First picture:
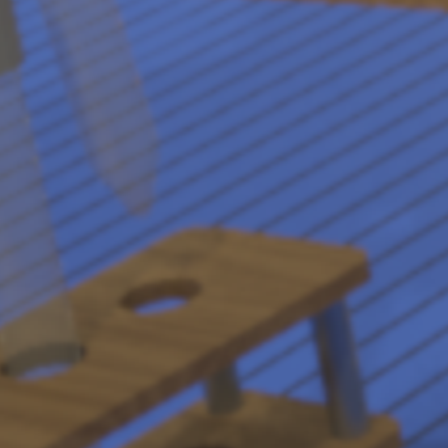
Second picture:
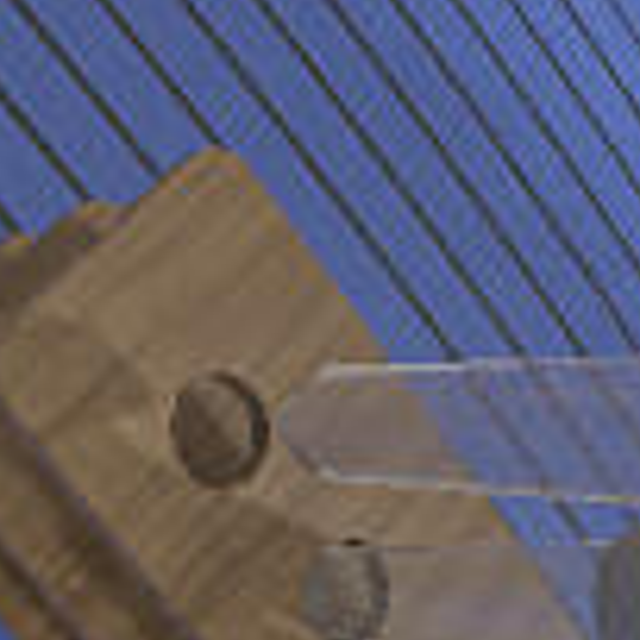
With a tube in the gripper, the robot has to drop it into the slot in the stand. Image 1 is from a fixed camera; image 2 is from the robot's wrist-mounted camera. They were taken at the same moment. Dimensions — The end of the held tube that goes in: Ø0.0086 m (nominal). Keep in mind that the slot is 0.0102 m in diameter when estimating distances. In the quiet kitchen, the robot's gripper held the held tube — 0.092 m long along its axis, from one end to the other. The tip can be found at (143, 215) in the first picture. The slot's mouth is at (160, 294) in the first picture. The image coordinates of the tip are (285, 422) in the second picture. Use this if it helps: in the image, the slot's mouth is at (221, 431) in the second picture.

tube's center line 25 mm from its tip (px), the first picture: (82, 19)
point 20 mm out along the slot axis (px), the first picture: (128, 139)
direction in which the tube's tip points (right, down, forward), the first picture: [0.26, 0.94, 0.22]
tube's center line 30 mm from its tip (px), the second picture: (520, 427)
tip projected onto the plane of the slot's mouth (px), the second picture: (218, 432)
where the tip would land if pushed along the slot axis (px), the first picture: (159, 294)
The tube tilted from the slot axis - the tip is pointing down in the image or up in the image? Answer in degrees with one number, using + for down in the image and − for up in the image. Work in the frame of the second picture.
-5
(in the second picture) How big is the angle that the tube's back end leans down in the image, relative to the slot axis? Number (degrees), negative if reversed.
5
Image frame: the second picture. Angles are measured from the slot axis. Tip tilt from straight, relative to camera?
5° away from the camera.
